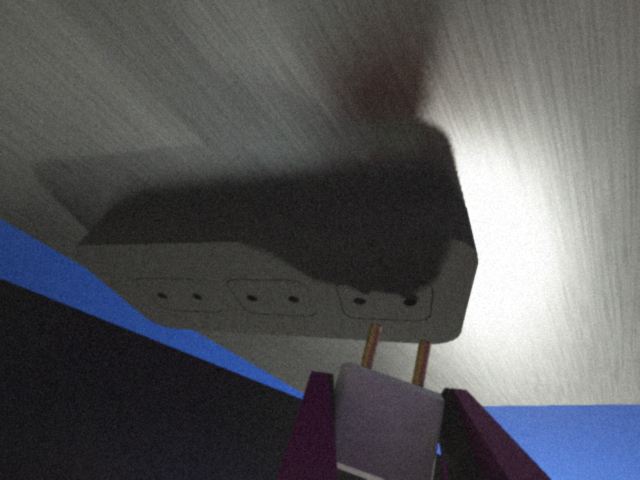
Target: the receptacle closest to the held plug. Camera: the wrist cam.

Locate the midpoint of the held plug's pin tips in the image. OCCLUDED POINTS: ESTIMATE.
[401, 332]

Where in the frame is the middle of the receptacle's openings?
[384, 302]

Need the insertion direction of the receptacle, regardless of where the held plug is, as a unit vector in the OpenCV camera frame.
[0.16, -0.74, 0.66]

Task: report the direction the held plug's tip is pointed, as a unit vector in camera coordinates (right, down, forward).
[0.31, -0.88, 0.36]

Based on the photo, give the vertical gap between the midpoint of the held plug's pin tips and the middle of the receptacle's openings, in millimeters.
9

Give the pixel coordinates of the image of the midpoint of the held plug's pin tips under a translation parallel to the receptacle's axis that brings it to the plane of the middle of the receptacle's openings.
[400, 310]

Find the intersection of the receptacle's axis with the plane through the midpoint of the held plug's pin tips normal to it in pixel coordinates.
[383, 324]

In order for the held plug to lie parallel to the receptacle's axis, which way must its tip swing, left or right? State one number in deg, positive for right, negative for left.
-12.4

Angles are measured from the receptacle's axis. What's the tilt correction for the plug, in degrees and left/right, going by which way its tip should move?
12.4° left

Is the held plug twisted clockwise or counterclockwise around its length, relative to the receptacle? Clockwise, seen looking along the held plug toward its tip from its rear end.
clockwise

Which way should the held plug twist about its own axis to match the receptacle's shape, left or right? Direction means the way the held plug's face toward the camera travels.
left

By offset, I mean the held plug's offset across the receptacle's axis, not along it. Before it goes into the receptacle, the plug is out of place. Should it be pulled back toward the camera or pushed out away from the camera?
Pulled back

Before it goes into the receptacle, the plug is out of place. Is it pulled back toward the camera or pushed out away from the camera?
Pushed out

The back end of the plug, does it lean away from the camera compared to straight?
Yes

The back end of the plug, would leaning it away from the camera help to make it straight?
No
